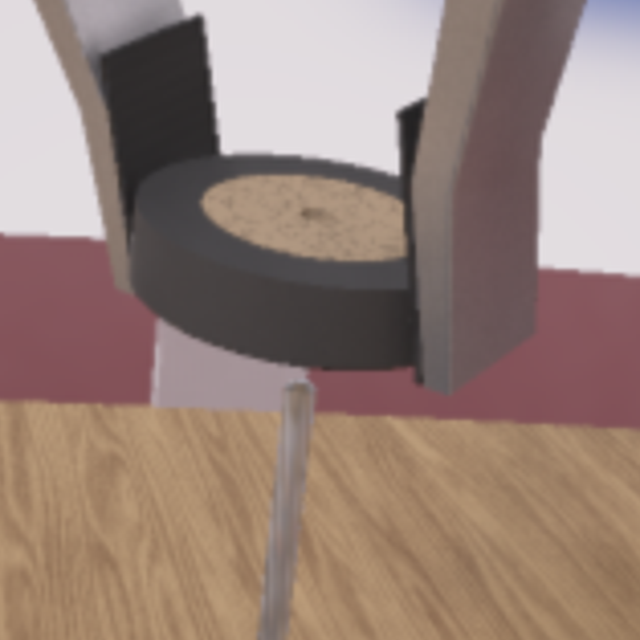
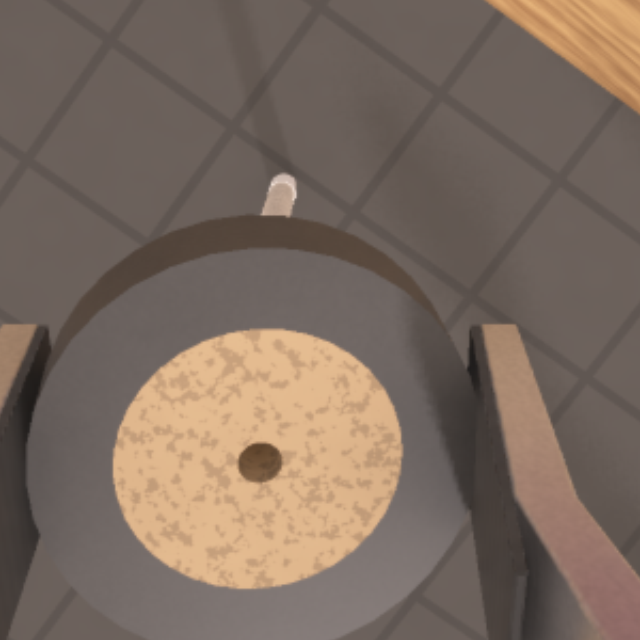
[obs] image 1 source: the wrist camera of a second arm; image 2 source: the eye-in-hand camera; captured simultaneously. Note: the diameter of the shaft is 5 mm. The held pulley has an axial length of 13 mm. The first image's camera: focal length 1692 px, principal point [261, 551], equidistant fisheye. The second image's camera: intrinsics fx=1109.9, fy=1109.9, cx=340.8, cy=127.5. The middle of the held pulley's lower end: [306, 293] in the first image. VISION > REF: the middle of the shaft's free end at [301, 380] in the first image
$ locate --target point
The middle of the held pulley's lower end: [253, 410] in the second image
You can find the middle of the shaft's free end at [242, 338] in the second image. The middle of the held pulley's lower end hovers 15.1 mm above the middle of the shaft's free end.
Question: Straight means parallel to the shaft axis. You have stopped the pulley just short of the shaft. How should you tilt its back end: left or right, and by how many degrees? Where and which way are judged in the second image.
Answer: Left, 9.2°
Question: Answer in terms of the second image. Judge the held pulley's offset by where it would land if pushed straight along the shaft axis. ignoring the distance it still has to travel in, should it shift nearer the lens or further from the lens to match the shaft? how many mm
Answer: nearer the lens, 3.8 mm
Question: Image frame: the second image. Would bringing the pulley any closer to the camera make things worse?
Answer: No
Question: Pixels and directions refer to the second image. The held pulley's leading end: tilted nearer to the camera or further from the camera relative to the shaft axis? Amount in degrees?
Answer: 4.5° nearer
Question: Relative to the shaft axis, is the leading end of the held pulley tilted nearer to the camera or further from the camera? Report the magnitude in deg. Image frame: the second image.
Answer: 4.5° nearer
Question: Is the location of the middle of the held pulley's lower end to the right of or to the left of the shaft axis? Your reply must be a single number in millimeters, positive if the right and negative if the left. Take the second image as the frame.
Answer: 3.7
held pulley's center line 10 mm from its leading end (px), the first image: [315, 231]
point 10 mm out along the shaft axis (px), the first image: [308, 318]
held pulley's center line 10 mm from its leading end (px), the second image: [258, 451]
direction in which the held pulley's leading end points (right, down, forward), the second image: [-0.14, -0.24, 0.96]
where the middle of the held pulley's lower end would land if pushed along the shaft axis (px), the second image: [261, 369]
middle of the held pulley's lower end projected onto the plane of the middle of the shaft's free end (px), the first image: [295, 389]
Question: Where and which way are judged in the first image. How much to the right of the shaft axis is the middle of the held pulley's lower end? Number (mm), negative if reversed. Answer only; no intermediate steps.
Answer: -0.7
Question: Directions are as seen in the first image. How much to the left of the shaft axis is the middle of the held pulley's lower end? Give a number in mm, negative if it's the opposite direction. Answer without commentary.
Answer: 0.7
